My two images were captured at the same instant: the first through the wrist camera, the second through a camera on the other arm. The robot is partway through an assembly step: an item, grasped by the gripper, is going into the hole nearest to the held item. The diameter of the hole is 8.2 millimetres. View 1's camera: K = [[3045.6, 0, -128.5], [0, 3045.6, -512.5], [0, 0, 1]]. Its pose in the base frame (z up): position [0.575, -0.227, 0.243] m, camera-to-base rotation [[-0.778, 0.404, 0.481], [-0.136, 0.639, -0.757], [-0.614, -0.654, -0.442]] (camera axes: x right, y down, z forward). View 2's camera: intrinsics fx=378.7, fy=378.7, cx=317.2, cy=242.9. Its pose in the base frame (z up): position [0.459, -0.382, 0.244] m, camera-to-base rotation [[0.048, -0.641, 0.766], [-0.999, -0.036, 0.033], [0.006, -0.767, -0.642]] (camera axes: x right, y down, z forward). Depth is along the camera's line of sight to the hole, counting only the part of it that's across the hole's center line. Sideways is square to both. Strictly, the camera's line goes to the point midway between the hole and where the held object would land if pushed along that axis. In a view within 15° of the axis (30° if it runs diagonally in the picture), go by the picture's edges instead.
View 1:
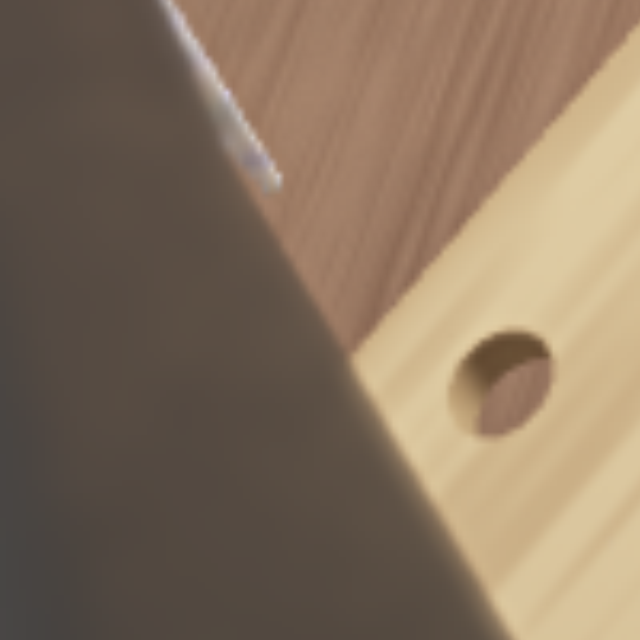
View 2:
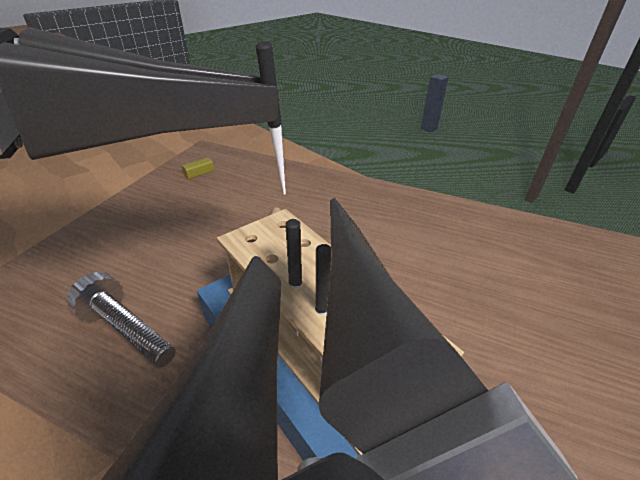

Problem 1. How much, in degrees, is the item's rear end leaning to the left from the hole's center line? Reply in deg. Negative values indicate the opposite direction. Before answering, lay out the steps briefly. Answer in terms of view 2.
Tip at [284, 193]
50 mm back along its center line: [274, 125]
If it were straight, that would be at [280, 118]
The difference has a component of 5.5 px to the left
At about 1.8 px/mm, that's 5.5 / 1.8 = 3.1 mm
Its rear end leans asin(3.1 / 50) = 4° that way, so its tip points to the right
Answer: 4

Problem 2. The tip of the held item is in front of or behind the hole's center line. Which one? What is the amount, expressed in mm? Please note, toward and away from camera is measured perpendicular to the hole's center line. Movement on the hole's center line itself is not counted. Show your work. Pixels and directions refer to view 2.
View 2: tip at [284, 193], hole at [283, 224]
View 1: tip at [273, 185], hole at [500, 383]
Let g be the gap along the axis, d the offset away from view 2's camera, and s the offset to the right in view 2
s ≈ 2.3 mm
In view 2 it looks 20.0 mm out along the axis: 0.8 g + 0.6 d = 20.0
In view 1 it looks -1.3 mm across the axis (right is positive): -0.89 d + 0.46 s = -1.3
Solving: g = 23.0 mm, d = 2.6 mm
Answer: 2.6 mm behind

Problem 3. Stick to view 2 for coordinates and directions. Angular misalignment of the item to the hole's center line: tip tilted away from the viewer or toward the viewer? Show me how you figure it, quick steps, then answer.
Tip at [284, 193]
50 mm back along its center line: [274, 125]
If it were straight, that would be at [280, 118]
The difference has a component of 5.4 px toward the viewer
At about 0.71 px/mm, that's 5.4 / 0.71 = 7.6 mm
Its rear end leans asin(7.6 / 50) = 9° that way, so its tip points away from the viewer
Answer: Away
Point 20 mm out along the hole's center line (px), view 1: [337, 220]
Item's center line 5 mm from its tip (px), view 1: [240, 141]
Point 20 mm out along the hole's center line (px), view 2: [281, 200]
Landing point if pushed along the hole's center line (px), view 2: [286, 222]
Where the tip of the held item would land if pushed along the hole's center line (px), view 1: [460, 372]
